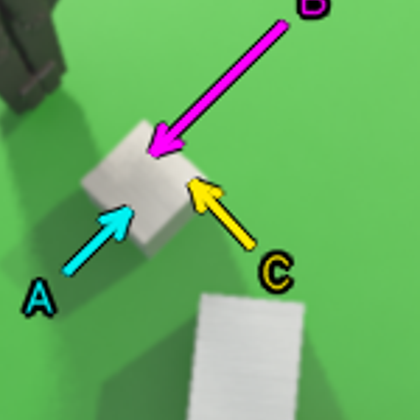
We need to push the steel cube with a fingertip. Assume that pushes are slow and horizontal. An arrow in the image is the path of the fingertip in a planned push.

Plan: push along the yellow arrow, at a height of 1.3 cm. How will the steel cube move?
It slides, and turns counterclockwise by about 20° (seen from above).
